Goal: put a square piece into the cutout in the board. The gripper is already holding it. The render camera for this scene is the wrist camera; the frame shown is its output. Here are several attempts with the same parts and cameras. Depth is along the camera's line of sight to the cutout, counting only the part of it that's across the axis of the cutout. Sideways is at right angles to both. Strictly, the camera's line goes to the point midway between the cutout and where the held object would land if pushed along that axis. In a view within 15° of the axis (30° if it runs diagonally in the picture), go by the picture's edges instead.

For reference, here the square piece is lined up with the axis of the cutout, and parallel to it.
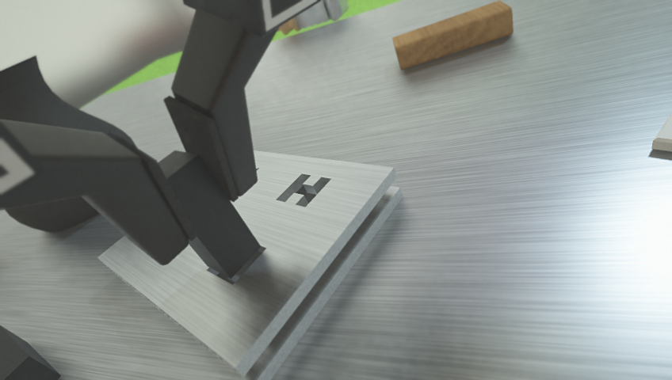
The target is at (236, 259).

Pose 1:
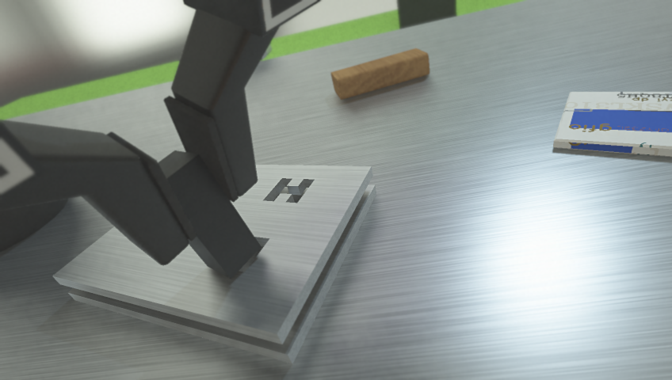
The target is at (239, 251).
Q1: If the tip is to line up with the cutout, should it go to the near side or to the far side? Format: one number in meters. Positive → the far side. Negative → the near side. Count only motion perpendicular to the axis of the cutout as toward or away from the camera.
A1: 0.002
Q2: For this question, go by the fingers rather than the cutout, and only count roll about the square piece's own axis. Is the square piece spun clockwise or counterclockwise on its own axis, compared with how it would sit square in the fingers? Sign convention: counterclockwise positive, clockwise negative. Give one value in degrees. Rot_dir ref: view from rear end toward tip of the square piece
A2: 0
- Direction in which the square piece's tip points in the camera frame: [0.33, 0.76, 0.56]
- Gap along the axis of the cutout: 0.001 m

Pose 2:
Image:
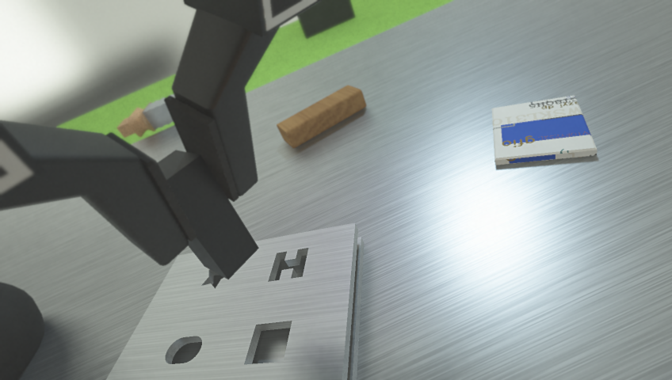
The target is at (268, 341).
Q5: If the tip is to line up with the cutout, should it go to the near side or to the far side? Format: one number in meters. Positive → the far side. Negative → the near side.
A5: -0.004
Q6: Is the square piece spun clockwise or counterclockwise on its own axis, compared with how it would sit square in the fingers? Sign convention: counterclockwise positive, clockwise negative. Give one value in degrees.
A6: 0
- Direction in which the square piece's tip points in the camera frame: [0.30, 0.76, 0.57]
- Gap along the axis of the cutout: 0.027 m

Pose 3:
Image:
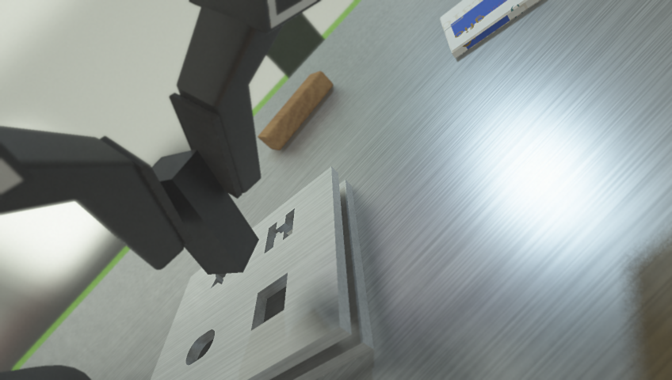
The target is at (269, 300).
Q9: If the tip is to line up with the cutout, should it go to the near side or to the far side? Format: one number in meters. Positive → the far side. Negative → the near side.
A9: -0.003
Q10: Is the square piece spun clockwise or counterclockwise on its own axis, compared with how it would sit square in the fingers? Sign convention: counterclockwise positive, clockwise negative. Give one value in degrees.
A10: 25
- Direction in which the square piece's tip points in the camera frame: [0.33, 0.76, 0.56]
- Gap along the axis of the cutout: 0.014 m

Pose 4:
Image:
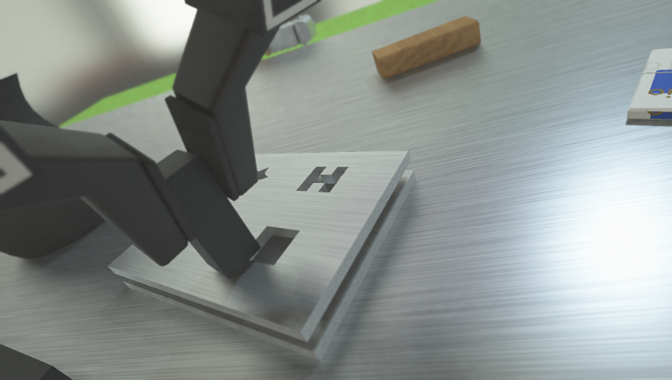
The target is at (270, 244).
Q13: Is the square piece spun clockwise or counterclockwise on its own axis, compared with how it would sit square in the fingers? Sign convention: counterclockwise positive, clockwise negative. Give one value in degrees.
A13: -4
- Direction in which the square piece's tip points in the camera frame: [0.33, 0.76, 0.56]
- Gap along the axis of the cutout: 0.002 m

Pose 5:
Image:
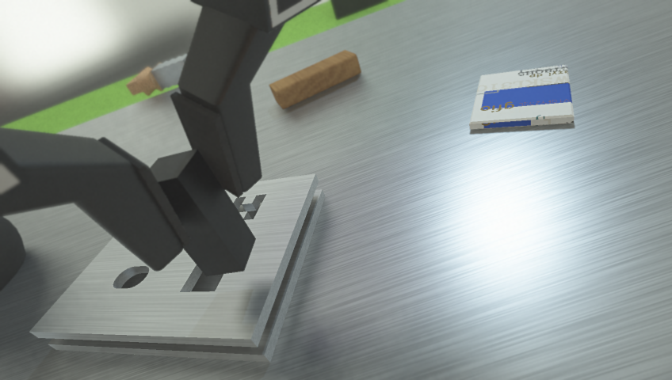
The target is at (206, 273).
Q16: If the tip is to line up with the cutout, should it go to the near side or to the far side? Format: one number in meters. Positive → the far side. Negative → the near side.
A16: 0.012
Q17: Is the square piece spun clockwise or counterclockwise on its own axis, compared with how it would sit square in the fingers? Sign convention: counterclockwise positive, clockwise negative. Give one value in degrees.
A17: 31
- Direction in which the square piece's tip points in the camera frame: [0.30, 0.76, 0.58]
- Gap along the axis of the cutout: 0.009 m

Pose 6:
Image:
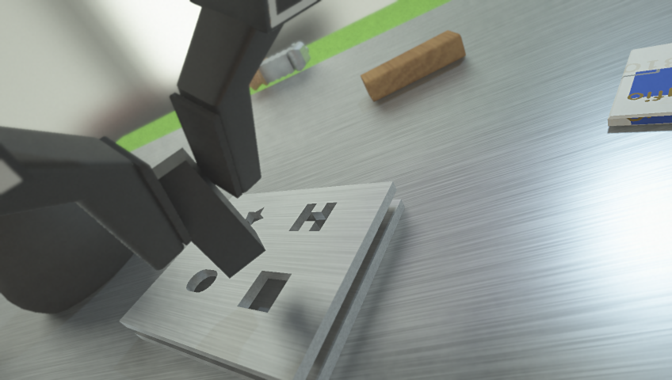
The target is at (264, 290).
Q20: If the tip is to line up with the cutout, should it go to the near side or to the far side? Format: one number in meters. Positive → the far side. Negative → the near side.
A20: 0.000
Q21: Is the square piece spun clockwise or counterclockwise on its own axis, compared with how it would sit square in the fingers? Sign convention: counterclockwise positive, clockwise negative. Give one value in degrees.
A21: -25
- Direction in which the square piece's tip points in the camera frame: [0.46, 0.72, 0.52]
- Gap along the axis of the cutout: 0.012 m

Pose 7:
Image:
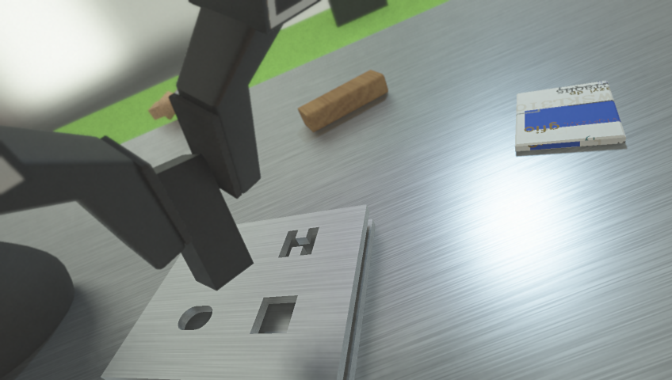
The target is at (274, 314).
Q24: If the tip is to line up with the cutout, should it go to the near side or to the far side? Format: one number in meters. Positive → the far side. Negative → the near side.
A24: 0.003
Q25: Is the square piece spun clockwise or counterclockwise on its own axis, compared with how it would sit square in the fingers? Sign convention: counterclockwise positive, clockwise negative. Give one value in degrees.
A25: 1
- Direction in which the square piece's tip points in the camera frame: [0.30, 0.89, 0.34]
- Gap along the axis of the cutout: 0.024 m
